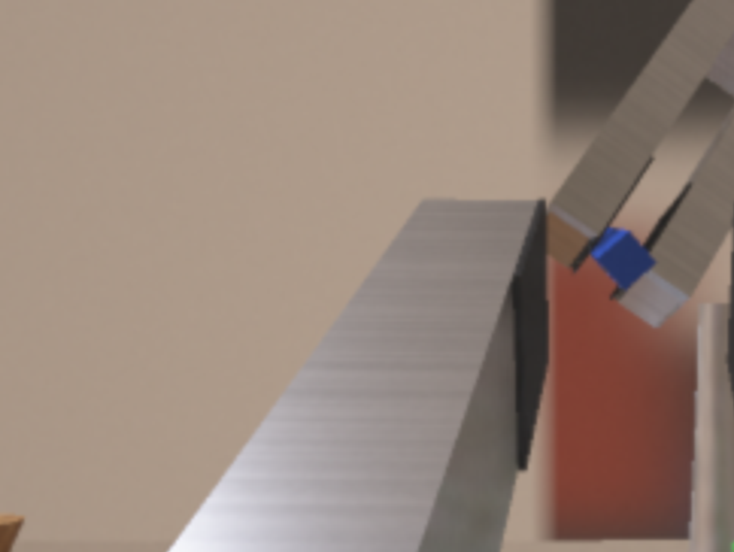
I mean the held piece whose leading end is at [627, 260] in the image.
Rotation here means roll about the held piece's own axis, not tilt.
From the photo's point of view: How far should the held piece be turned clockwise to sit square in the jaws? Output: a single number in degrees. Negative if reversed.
-15

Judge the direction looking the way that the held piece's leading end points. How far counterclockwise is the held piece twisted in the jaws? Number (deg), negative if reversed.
15

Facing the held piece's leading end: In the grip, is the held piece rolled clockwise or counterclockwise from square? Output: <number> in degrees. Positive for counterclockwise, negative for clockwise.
-15

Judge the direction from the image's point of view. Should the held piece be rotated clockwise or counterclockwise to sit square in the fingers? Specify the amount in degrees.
15° counterclockwise
